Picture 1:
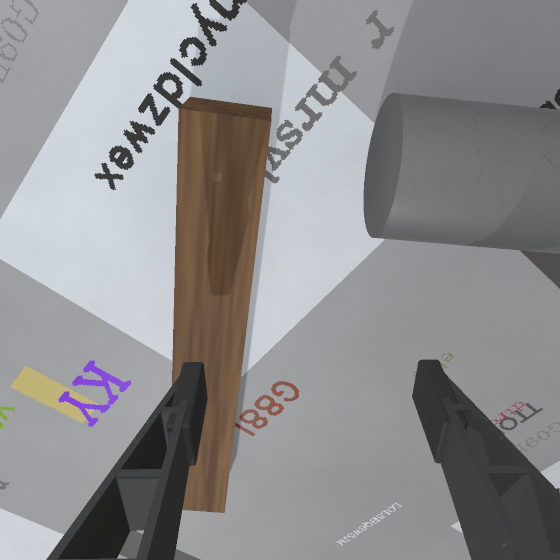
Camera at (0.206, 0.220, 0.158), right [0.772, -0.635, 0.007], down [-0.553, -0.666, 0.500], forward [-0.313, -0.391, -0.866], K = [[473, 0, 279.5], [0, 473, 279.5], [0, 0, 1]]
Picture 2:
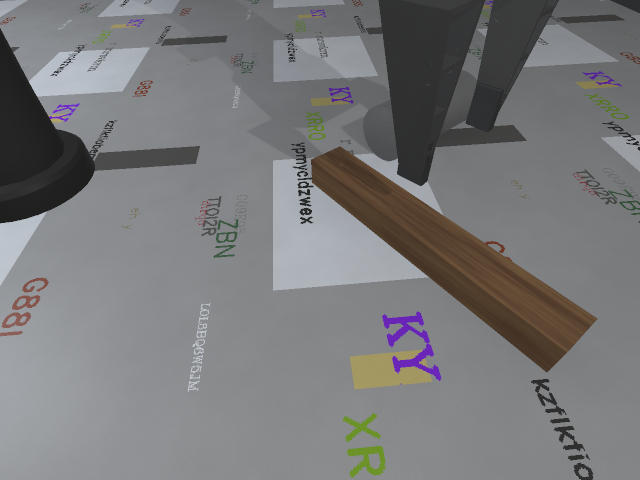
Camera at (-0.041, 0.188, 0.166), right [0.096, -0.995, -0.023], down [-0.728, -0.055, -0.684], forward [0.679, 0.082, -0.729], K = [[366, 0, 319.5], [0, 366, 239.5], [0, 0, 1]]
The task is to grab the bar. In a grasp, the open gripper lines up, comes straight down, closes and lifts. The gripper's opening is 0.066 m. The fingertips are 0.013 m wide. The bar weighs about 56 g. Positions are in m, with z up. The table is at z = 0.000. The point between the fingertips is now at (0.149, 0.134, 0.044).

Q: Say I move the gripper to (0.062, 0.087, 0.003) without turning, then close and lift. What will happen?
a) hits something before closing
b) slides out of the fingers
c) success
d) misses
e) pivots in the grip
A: c

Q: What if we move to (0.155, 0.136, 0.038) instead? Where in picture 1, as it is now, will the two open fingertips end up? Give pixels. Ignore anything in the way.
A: (218, 354) and (423, 352)

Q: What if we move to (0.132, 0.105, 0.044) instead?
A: (229, 453) and (417, 451)

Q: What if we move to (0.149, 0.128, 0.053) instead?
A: (216, 411) and (432, 409)
